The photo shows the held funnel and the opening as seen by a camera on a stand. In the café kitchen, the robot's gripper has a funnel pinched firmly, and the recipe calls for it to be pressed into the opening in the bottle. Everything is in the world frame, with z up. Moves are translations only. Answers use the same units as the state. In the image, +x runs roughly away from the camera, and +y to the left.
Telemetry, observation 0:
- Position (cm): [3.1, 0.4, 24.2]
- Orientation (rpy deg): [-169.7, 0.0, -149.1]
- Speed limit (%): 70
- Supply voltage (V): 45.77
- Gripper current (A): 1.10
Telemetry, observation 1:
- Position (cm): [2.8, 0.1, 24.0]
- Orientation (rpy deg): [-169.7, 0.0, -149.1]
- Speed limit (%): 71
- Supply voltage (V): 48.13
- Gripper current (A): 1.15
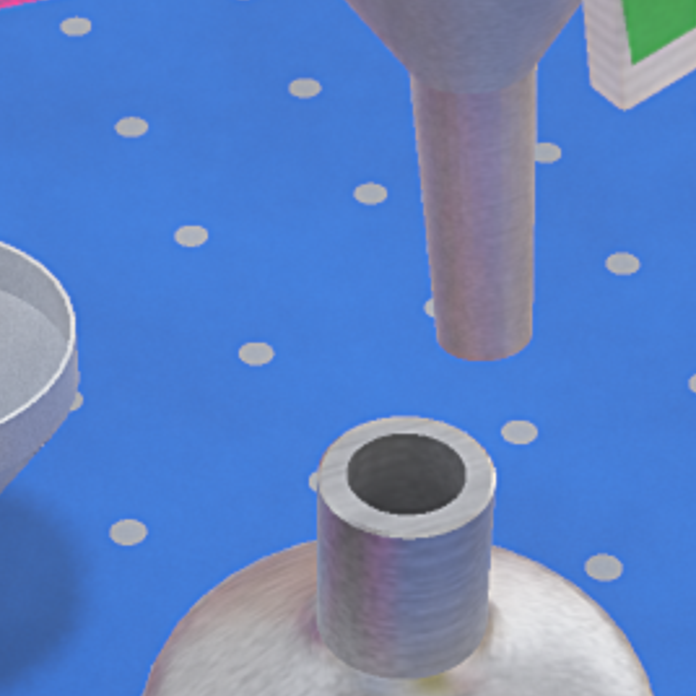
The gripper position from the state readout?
[2.8, 0.1, 24.0]
